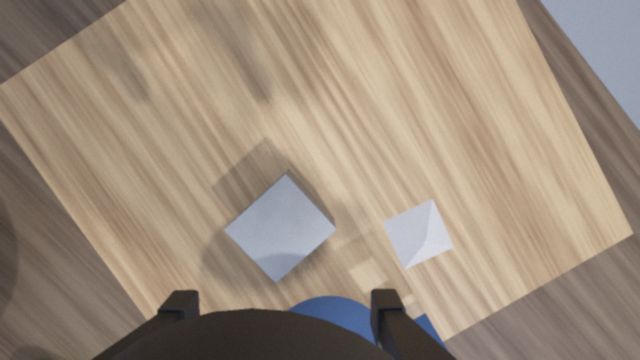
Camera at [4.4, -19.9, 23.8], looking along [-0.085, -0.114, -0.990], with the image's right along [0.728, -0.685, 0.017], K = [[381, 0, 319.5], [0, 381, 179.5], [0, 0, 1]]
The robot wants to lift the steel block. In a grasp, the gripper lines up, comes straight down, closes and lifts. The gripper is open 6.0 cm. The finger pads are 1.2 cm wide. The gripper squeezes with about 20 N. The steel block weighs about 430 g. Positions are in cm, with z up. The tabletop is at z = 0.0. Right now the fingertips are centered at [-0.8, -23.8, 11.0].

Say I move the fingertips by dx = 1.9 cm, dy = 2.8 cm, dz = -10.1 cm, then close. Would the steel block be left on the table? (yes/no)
yes

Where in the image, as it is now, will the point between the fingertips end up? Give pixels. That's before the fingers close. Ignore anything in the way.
[287, 176]

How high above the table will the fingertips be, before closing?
1.0 cm
